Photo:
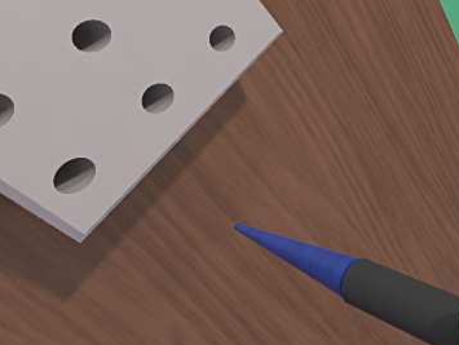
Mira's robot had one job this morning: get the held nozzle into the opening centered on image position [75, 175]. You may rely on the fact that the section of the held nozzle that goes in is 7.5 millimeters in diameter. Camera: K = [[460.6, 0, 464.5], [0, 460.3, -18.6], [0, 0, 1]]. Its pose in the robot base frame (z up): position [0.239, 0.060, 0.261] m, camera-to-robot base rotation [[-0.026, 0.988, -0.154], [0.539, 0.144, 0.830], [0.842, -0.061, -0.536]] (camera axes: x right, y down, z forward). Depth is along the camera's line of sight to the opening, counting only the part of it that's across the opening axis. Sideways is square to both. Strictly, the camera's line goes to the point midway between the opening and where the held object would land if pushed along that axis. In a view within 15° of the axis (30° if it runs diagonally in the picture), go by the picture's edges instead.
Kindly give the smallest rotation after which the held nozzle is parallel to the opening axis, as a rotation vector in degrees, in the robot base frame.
[-2, -1, 0]
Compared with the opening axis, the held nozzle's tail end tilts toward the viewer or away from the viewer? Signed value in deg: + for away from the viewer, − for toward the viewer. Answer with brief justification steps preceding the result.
If it were straight, the held nozzle would be seen about 37° from end-on
It's seen about 36° from end-on
Its tail end leans 37 - 36 = 1° toward the viewer, so its leading end points away from the viewer
So: -1
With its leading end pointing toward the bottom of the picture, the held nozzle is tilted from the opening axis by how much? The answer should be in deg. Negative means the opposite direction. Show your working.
Leading end at x=236, y=226
50 mm back along its center line: x=371, y=286
If it were straight, that would be at x=377, y=280
The difference has a component of 7.8 px toward the bottom of the picture
At about 5.96 px/mm, that's 7.8 / 5.96 = 1.3 mm
Its tail end leans asin(1.3 / 50) = 1° that way, so its leading end points toward the top of the picture
So: -1
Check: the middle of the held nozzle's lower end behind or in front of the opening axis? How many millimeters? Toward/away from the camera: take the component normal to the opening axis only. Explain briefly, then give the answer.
Leading end at x=236, y=226, opening at x=75, y=175
Gap along the axis ≈ 32.6 mm
Pushed straight in, it lands at x=174, y=202
Its miss has a component of 98.2 px away from the viewer
Scale that way ≈ 3.47 px/mm
Offset = 98.2 / 3.47 = 28.3 mm
So: Behind, 28.3 mm
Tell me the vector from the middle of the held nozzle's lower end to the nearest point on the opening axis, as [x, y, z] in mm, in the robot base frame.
[-12.6, -25.5, 0.0]
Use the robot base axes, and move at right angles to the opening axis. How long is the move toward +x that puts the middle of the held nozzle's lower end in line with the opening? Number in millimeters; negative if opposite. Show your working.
Move toward the bottom of the picture ≈ 2.8 mm, along [0.85, -0.53, 0.00]
Move away from the viewer ≈ -28.3 mm, along [0.53, 0.85, 0.00]
x: 2.8 × 0.85 + -28.3 × 0.53 = -12.6 mm
So: -12.6
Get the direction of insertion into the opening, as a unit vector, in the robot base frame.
[0.00, 0.00, -1.00]
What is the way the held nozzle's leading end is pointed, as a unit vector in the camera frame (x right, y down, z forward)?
[-0.82, 0.06, 0.57]
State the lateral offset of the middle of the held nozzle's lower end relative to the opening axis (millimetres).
28.5 mm
